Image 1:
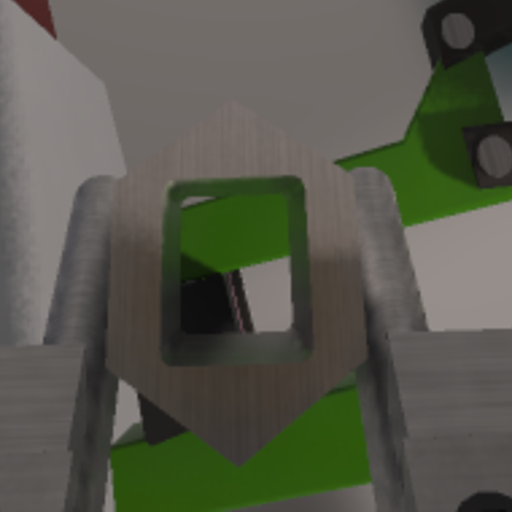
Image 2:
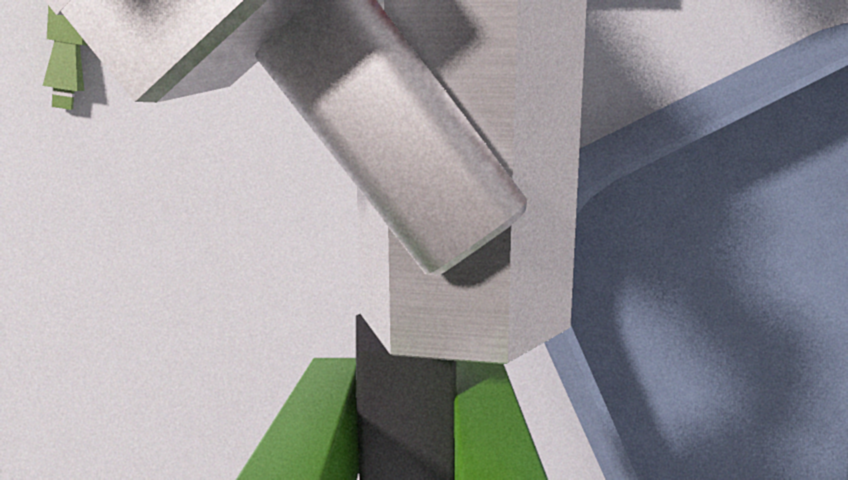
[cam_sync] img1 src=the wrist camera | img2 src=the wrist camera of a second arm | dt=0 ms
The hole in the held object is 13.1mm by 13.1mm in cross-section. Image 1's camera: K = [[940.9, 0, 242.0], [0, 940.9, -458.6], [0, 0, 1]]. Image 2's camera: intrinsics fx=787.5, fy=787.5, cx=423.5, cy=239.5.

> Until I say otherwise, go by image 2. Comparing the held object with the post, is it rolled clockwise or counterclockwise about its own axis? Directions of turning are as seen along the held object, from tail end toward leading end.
clockwise

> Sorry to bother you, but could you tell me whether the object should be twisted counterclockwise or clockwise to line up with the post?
Counterclockwise

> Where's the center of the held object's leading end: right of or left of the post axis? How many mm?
7.5 mm right

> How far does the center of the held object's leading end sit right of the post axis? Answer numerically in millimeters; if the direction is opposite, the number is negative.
7.5

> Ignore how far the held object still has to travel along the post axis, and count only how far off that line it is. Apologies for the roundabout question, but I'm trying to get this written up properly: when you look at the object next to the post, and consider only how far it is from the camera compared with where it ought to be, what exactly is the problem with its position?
It's too close to the camera
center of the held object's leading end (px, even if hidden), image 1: x=235, y=261
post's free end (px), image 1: x=186, y=355
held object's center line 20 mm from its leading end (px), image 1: x=235, y=264
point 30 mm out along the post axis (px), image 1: x=172, y=383
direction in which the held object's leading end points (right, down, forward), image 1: [-0.01, 0.60, 0.80]
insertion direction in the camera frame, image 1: [-0.01, 0.60, 0.80]
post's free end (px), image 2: x=403, y=329
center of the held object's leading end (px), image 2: x=462, y=322
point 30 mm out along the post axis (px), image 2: x=401, y=99
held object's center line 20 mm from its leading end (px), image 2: x=464, y=159
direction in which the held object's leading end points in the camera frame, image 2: [0.01, 0.96, 0.28]
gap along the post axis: 4.1 mm
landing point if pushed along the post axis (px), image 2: x=462, y=353
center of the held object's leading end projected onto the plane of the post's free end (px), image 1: x=235, y=261
